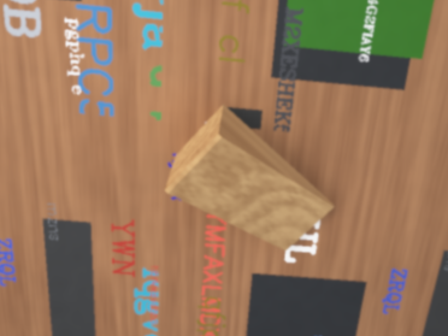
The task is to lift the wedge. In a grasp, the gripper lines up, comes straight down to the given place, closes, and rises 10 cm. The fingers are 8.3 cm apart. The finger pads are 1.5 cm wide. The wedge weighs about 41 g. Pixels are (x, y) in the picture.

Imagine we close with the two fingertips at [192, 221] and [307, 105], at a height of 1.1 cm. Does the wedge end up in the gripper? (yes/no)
yes
